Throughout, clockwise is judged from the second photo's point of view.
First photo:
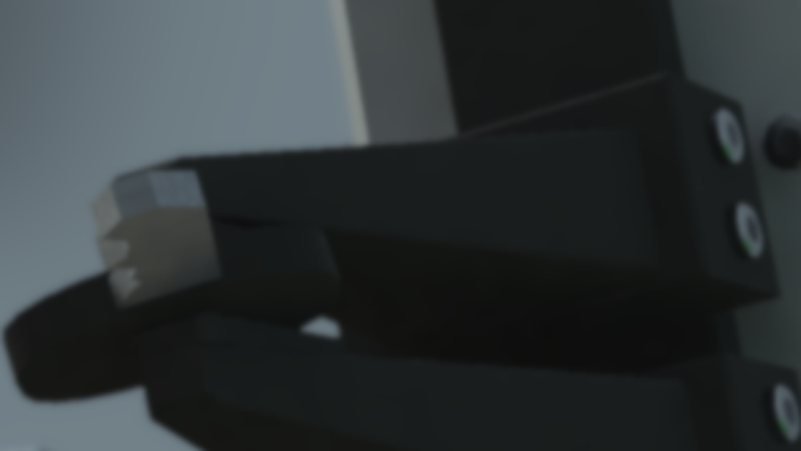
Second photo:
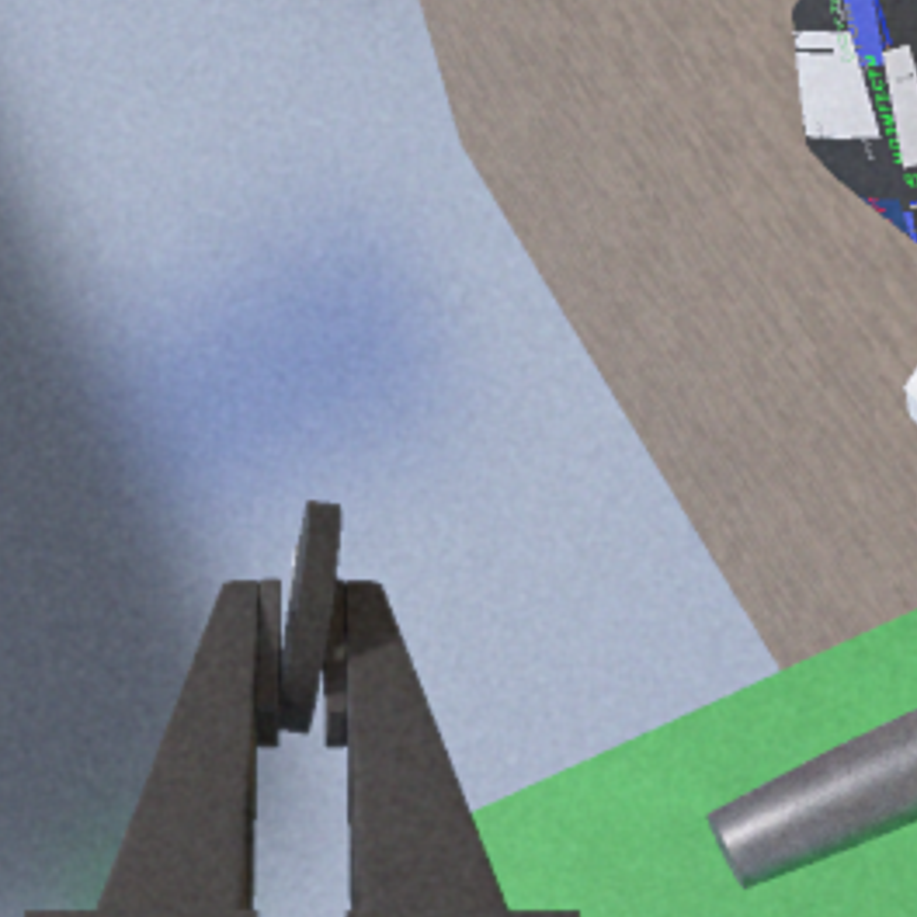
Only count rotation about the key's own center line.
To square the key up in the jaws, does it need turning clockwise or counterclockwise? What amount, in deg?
Counterclockwise, 9°
